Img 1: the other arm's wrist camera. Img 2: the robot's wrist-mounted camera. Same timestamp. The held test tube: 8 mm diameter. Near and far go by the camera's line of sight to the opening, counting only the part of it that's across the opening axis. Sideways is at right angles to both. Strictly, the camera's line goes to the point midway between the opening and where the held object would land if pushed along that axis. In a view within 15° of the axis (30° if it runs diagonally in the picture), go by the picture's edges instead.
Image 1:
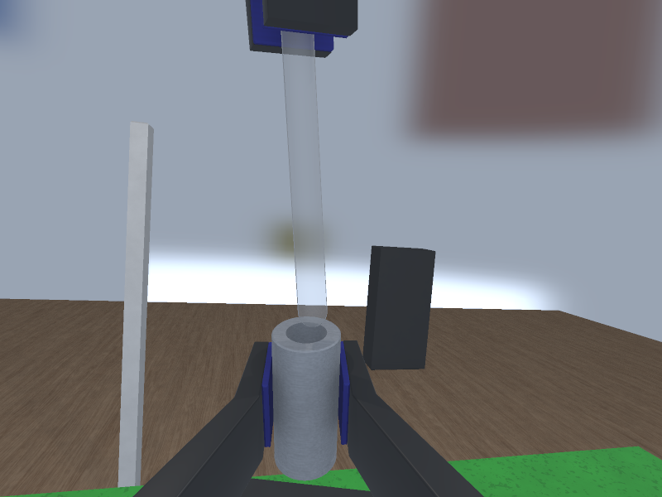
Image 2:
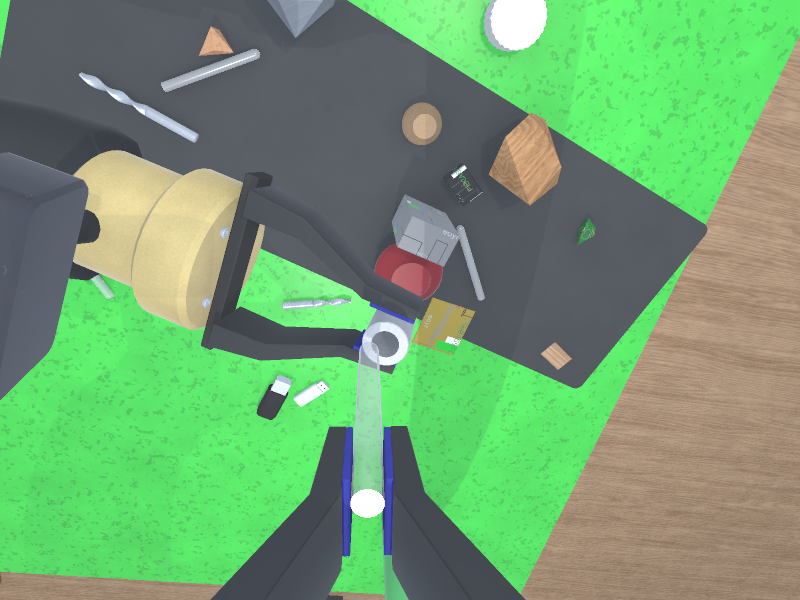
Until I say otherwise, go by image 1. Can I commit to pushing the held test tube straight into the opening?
No. Tilt the held test tube's back end 4° right and 9° closer to the camera, pivoting on its leading end. Shift the held test tube 2 mm left and 6 mm farther from the camera. Then slide it straight in.
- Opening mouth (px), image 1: (306, 332)
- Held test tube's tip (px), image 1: (313, 325)
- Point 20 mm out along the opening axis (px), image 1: (306, 267)
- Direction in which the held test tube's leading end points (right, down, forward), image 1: [0.05, 0.99, 0.15]
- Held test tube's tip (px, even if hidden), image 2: (369, 347)
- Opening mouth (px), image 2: (385, 344)
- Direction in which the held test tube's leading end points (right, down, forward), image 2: [-0.06, -0.31, 0.95]
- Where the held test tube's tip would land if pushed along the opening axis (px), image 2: (371, 342)
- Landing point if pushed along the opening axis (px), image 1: (313, 342)
